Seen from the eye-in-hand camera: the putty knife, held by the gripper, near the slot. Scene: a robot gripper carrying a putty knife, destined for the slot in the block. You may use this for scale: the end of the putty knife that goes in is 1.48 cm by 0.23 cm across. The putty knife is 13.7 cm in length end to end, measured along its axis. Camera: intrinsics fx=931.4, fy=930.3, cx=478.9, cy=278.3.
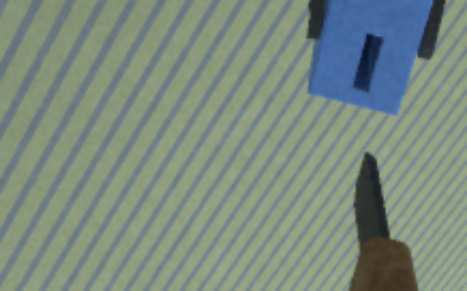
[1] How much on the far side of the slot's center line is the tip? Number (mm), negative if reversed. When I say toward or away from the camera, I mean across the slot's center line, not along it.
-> 19.3
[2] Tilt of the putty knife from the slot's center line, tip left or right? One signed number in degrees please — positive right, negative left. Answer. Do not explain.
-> -5
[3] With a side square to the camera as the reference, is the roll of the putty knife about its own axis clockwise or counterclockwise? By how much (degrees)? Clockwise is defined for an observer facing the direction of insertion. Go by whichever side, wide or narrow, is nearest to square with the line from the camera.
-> Clockwise, 22 degrees
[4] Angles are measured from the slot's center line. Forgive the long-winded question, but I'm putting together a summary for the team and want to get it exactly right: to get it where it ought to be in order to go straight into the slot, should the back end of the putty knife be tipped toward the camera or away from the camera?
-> Away
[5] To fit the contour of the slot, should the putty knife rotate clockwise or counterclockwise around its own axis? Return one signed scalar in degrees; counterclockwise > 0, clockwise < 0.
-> 1
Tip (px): (362, 167)
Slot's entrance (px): (367, 63)
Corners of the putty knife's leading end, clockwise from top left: (365, 151), (369, 152), (360, 183), (356, 182)
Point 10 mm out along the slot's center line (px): (366, 80)
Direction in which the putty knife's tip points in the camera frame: [-0.17, -0.58, 0.80]
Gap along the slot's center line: 23.4 mm
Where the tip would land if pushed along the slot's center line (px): (363, 124)
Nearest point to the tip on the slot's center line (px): (366, 104)
